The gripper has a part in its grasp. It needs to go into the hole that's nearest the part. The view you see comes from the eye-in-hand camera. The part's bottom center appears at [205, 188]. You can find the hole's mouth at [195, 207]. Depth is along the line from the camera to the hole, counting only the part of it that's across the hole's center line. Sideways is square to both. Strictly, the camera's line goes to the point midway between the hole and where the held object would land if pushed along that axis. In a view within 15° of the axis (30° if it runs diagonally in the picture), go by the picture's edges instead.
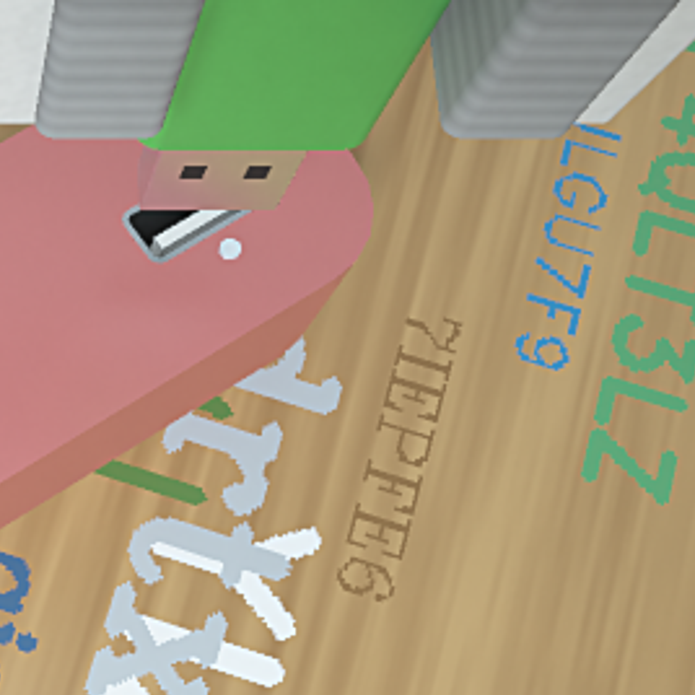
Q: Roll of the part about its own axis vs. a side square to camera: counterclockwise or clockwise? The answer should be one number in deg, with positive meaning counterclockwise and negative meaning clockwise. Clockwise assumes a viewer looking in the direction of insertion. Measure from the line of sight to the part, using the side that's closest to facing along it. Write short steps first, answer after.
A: Across its bottom, its midline runs from [137, 188] to [274, 189]
Square to the camera, that would run from [142, 164] to [270, 213]
So it's rolled about 24° counterclockwise
So: 24
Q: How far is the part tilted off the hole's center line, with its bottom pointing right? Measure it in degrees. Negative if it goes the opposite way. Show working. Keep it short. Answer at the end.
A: Bottom at [205, 188]
20 mm back along its center line: [277, 22]
If it were straight, that would be at [277, 22]
The difference has a component of 0.0 px right
At about 14.18 px/mm, that's 0.0 / 14.18 = 0.0 mm
Its upper end leans asin(0.0 / 20) = 0° that way
So: 0
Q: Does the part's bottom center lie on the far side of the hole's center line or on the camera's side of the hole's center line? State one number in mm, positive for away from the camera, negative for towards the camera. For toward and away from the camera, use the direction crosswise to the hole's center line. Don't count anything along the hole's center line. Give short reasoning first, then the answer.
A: Bottom at [205, 188], hole at [195, 207]
Gap along the axis ≈ 8.8 mm
Pushed straight in, it lands at [182, 243]
Its miss has a component of 38.7 px towards the camera
Scale that way ≈ 9.35 px/mm
Offset = 38.7 / 9.35 = 4.1 mm
So: -4.1
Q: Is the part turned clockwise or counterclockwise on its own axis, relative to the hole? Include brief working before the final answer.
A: Across its bottom, its midline runs from [137, 188] to [274, 189]
Matched to the hole, that would run from [149, 221] to [260, 156]
So it's rolled about 32° clockwise
So: Clockwise
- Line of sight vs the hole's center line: 35°
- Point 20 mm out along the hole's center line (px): [258, 61]
